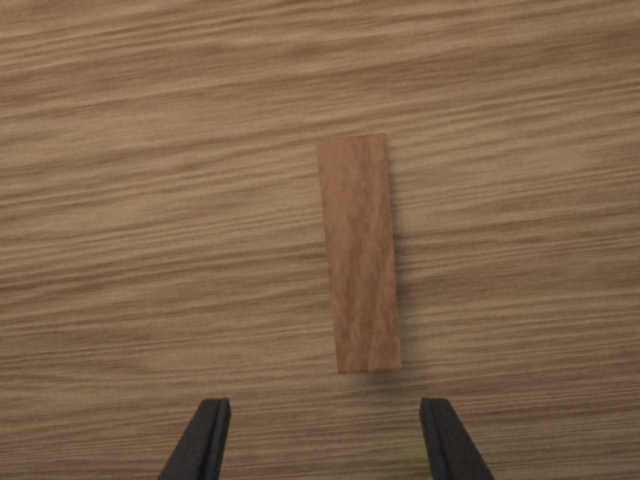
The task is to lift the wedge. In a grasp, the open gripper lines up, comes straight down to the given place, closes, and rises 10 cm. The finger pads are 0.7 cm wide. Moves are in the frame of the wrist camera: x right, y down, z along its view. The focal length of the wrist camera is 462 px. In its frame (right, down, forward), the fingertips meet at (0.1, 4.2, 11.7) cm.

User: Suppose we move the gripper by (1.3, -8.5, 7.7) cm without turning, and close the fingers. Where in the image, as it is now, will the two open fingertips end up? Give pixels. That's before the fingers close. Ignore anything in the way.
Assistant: (297, 138) and (411, 137)

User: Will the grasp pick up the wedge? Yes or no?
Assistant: No
